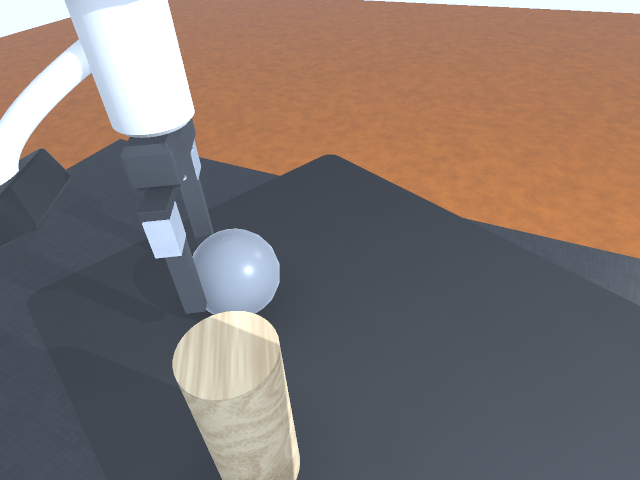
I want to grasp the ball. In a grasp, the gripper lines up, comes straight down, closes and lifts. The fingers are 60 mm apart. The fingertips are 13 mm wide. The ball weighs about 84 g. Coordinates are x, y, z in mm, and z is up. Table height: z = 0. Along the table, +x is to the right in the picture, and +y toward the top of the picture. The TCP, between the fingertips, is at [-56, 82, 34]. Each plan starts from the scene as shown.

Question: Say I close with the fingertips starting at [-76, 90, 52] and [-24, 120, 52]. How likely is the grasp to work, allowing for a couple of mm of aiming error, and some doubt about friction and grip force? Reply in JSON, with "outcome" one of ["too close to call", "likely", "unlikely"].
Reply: {"outcome": "unlikely"}

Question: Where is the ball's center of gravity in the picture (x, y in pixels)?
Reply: [235, 273]

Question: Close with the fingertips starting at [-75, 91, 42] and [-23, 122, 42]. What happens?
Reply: It slips out as the fingers close.

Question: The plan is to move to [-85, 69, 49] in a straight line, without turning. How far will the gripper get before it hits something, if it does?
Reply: All the way
